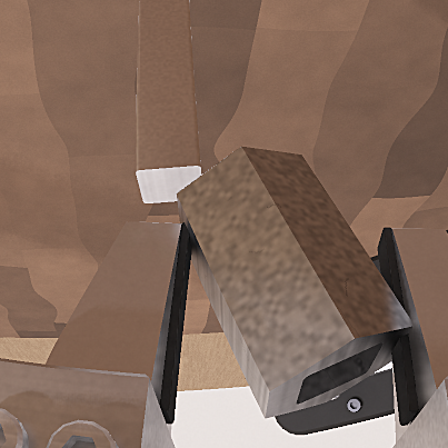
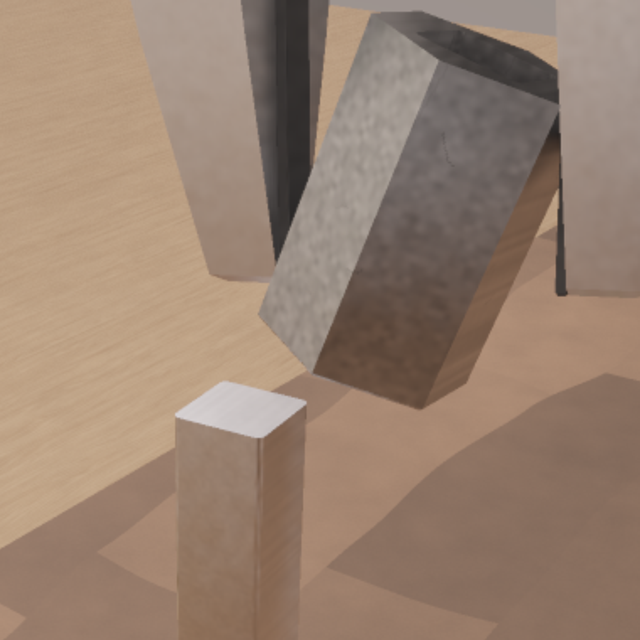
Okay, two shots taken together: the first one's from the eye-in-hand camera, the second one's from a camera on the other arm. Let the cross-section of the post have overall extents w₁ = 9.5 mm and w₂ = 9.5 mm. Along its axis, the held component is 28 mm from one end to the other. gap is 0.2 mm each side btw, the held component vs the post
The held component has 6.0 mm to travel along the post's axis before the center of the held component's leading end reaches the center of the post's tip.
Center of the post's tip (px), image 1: [170, 185]
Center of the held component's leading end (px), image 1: [239, 196]
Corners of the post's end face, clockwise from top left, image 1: [135, 170], [200, 165], [203, 199], [143, 203]
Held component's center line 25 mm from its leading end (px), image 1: [325, 351]
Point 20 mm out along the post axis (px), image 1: [178, 311]
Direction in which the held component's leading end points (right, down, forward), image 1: [-0.41, -0.68, 0.61]
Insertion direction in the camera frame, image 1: [-0.13, -0.81, 0.57]
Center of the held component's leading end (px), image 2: [362, 352]
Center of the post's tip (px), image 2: [241, 408]
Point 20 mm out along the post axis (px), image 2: [244, 200]
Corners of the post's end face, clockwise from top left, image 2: [171, 415], [223, 380], [309, 401], [261, 439]
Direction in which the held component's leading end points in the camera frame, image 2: [-0.33, 0.81, 0.49]
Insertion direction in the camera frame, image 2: [-0.02, 0.87, 0.49]
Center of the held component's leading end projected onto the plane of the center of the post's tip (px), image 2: [358, 411]
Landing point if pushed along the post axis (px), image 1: [235, 160]
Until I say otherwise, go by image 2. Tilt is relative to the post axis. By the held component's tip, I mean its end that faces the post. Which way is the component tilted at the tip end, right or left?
Left
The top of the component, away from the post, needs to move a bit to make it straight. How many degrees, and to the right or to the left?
18° to the left
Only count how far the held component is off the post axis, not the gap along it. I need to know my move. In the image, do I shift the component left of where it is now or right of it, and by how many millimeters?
Left of it, 11.0 mm
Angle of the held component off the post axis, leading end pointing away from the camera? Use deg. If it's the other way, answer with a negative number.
1
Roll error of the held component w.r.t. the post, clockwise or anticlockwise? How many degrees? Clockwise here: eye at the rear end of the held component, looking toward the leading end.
Clockwise, 2°
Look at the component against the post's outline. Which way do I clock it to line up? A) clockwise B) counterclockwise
B
